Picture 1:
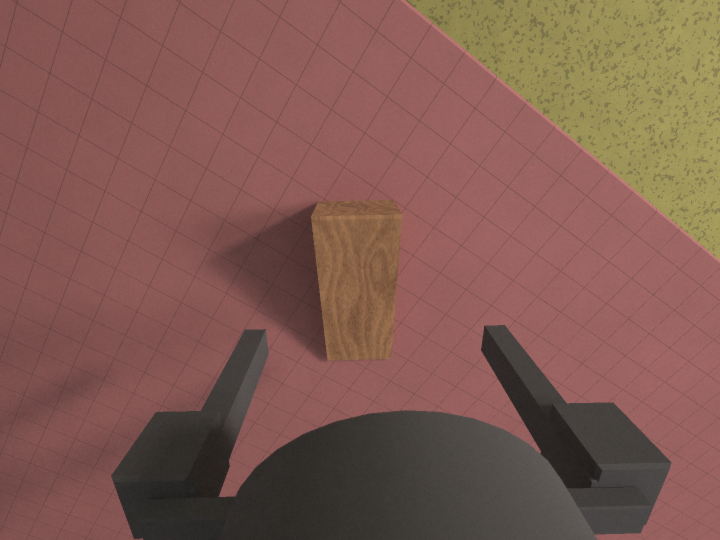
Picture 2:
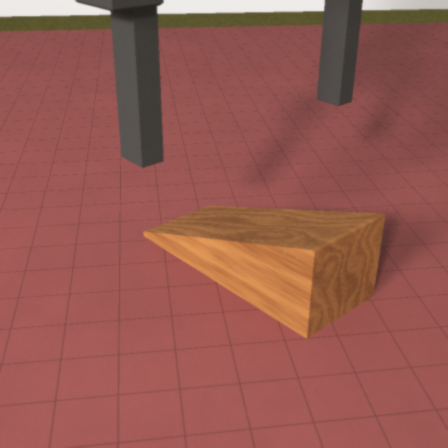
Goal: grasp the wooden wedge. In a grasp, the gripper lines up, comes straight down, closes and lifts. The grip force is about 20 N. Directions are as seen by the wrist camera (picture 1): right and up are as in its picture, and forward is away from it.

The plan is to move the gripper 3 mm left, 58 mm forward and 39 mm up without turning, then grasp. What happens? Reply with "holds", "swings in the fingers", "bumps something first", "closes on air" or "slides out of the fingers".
holds

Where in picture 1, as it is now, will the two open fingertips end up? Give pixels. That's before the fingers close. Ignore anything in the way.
(286, 263) and (447, 261)

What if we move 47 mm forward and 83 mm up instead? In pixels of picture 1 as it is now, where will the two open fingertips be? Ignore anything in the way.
(287, 191) and (456, 190)

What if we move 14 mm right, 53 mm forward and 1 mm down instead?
(311, 326) and (476, 323)
